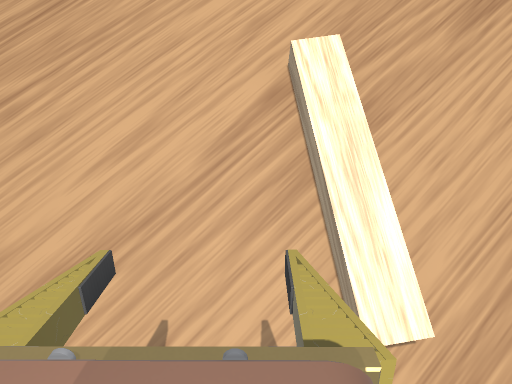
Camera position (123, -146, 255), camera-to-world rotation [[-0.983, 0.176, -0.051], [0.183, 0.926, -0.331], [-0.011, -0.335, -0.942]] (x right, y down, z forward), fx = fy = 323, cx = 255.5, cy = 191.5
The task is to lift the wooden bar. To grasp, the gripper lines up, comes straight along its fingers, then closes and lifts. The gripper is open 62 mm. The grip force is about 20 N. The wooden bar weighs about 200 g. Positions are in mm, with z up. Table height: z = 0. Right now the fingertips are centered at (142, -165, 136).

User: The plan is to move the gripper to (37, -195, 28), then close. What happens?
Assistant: It's held firmly, and lifts cleanly.

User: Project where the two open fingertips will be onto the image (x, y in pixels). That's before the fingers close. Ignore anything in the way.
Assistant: (320, 212) and (406, 212)

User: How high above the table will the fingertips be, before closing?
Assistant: 28 mm

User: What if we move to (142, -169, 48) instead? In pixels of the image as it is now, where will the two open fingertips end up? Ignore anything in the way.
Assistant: (173, 273) and (273, 273)

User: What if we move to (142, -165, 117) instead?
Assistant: (133, 267) and (281, 267)
